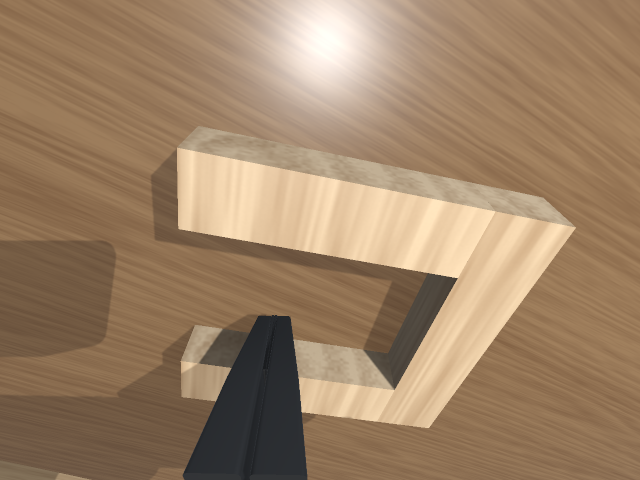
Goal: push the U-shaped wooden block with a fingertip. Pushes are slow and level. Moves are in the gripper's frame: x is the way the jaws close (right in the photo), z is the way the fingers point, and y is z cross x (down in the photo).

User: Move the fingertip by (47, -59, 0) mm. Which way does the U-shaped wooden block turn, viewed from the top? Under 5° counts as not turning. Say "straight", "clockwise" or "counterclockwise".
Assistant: clockwise

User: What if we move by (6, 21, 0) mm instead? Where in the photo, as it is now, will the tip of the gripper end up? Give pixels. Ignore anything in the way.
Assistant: (292, 360)

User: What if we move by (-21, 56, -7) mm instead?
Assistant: (230, 425)
